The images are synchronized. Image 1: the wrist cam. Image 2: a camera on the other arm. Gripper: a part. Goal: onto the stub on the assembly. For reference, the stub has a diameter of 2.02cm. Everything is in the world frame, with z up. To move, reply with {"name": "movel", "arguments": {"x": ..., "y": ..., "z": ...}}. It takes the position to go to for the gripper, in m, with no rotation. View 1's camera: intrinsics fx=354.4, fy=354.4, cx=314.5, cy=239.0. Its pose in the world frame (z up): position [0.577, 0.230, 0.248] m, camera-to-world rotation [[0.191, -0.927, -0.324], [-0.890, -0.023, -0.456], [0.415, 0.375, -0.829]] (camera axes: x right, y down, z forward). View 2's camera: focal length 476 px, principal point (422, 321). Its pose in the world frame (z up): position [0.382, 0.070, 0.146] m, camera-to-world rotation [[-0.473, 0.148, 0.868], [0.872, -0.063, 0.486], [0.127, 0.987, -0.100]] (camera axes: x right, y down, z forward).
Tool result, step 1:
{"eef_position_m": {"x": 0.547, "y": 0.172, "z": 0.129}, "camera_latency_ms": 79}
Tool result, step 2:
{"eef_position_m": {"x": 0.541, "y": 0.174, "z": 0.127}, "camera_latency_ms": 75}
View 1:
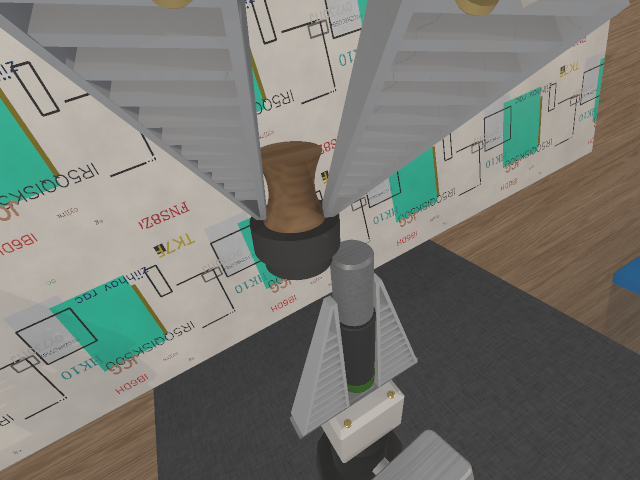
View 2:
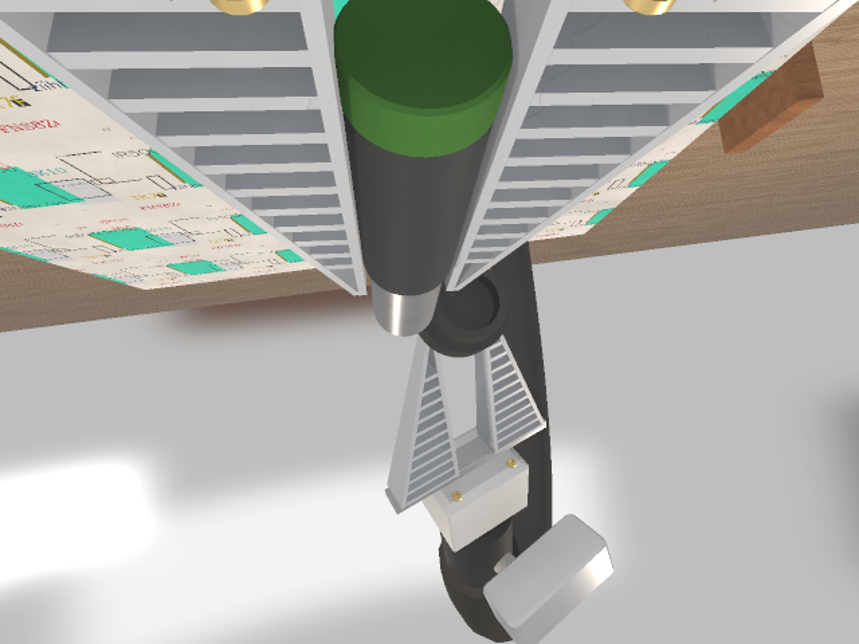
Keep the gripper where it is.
{"name": "movel", "arguments": {"x": 0.541, "y": 0.174, "z": 0.127}}

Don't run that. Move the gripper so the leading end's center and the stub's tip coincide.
{"name": "movel", "arguments": {"x": 0.545, "y": 0.150, "z": 0.128}}
